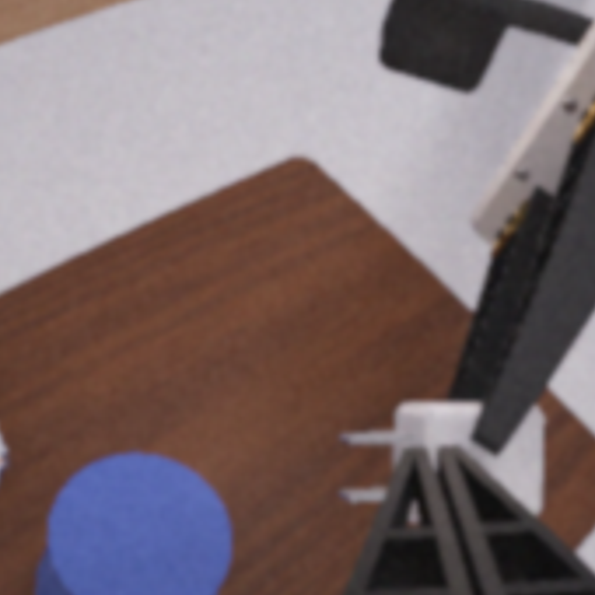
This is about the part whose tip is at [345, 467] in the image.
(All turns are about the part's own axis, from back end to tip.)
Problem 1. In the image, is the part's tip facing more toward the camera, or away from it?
Toward
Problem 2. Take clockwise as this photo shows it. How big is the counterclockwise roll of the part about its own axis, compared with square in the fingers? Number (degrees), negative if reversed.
-30
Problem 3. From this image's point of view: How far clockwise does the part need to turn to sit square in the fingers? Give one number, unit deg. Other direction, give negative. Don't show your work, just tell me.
-30
